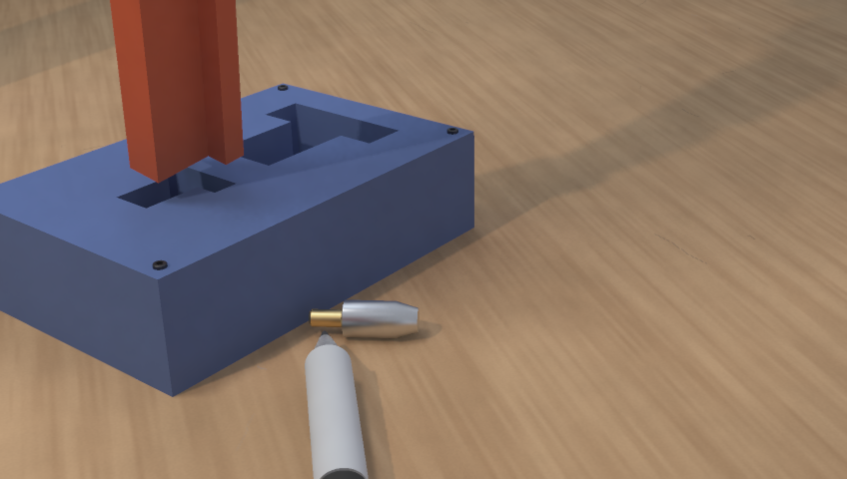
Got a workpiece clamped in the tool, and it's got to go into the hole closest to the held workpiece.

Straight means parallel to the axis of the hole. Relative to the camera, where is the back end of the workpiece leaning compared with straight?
Toward the camera
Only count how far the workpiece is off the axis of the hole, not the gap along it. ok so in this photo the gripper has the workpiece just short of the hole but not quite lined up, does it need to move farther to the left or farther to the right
farther to the left
